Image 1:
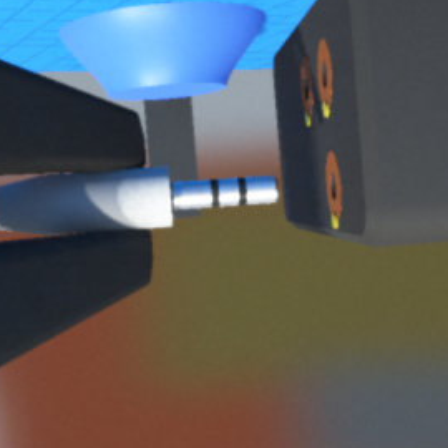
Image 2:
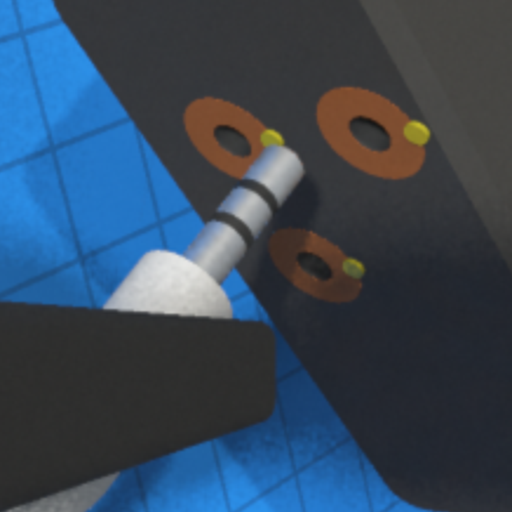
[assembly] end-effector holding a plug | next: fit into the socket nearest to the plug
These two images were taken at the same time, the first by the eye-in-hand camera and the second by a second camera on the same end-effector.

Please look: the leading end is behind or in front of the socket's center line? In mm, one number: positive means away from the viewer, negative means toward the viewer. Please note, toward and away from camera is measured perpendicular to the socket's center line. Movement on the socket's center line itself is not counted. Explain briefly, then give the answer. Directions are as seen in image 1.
Image 1: leading end at (277, 188), socket at (333, 186)
Image 2: leading end at (287, 158), socket at (370, 133)
Let g be the gap along the axis, d the offset away from image 1's camera, and s the offset downward in image 1
s ≈ -0.3 mm
In image 1 it looks 7.1 mm out along the axis: 0.98 g + 0.19 d = 7.1
In image 2 it looks -4.1 mm across the axis (right is positive): 0.79 d + 0.62 s = -4.1
Solving: g = 8.2 mm, d = -5.0 mm
Final answer: -5.0
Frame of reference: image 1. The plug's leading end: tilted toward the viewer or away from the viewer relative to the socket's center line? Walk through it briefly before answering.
If it were straight, the plug would be seen about 83° from end-on
It's seen about 81° from end-on
Its rear end leans 83 - 81 = 2° toward the viewer, so its leading end points away from the viewer
Final answer: Away
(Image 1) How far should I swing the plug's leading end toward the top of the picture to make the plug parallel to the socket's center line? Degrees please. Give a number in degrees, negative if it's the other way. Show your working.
Leading end at (277, 188)
30 mm back along its center line: (43, 205)
If it were straight, that would be at (45, 208)
The difference has a component of 2.9 px toward the top of the picture
At about 7.81 px/mm, that's 2.9 / 7.81 = 0.4 mm
Its rear end leans asin(0.4 / 30) = 1° that way, so its leading end points toward the bottom of the picture
Final answer: 1
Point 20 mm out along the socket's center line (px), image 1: (185, 198)
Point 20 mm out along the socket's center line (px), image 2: (243, 322)
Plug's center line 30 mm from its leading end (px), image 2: (56, 460)
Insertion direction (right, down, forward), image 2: [0.50, -0.75, 0.43]
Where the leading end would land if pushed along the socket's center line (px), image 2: (338, 85)
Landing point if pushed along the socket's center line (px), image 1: (340, 183)
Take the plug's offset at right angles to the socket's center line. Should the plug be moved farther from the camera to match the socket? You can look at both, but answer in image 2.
Yes
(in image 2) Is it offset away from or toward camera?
Toward
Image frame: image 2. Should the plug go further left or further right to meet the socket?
right
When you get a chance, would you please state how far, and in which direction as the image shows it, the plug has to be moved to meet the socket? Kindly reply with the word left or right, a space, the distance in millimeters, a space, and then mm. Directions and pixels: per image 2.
right 4.2 mm
